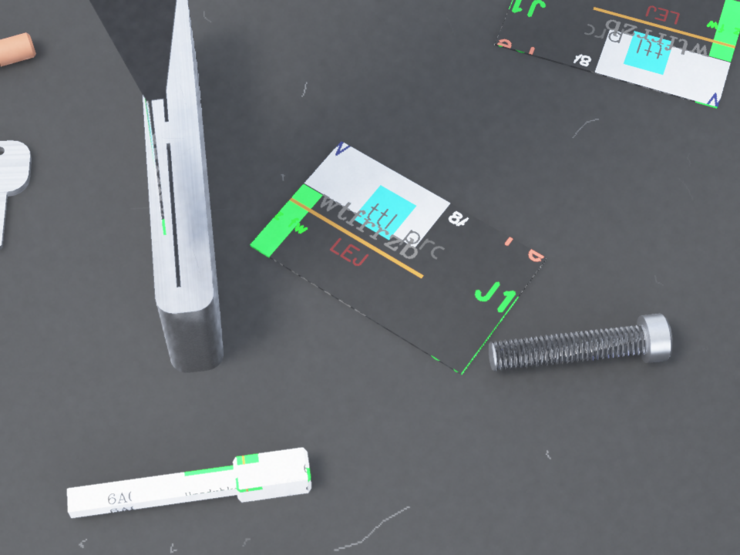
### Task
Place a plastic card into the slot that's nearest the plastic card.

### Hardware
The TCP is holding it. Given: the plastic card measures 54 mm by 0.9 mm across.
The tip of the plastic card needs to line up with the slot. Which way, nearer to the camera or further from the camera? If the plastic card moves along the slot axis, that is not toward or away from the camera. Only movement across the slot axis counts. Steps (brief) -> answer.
Tip at (154, 163), slot at (173, 212)
Gap along the axis ≈ 12.9 mm
Pushed straight in, it lands at (160, 187)
Its miss has a component of 27.4 px further from the camera
Scale that way ≈ 2.62 px/mm
Offset = 27.4 / 2.62 = 10.5 mm
Final answer: Nearer
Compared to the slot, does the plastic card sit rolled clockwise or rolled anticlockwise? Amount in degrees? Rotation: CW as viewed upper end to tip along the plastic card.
Anticlockwise, 3°
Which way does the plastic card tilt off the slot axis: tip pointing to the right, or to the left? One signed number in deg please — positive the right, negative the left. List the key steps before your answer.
Tip at (154, 163)
20 mm back along its center line: (150, 122)
If it were straight, that would be at (146, 123)
The difference has a component of 3.9 px to the right
At about 3.44 px/mm, that's 3.9 / 3.44 = 1.1 mm
Its upper end leans asin(1.1 / 20) = 3° that way, so its tip points to the left
Final answer: -3
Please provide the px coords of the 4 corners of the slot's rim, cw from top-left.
(166, 145), (170, 145), (180, 284), (176, 284)
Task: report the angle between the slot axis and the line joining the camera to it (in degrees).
35°
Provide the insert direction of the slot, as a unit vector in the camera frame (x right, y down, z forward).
[-0.02, 0.52, 0.86]
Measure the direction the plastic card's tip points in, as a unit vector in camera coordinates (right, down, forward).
[-0.07, 0.53, 0.84]
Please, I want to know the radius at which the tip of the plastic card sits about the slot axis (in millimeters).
10.7 mm
